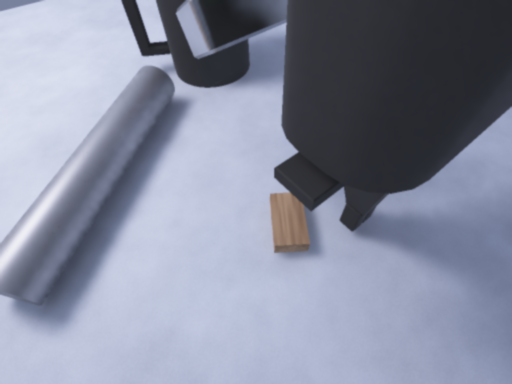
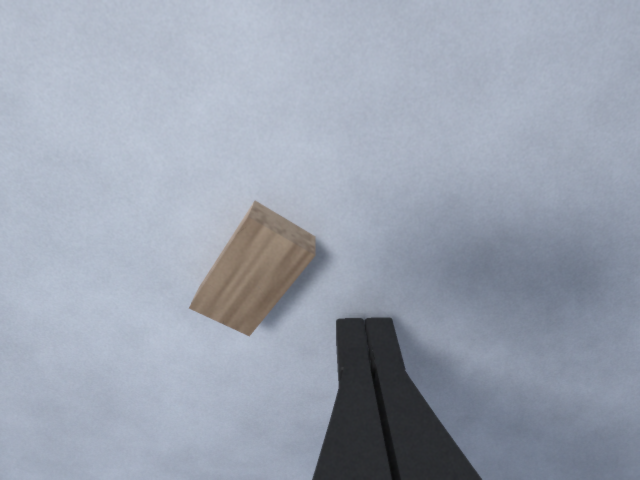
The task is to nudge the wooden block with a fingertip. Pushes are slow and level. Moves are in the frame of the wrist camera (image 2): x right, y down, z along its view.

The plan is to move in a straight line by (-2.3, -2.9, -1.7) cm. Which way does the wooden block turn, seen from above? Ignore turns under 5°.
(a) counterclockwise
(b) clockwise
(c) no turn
a
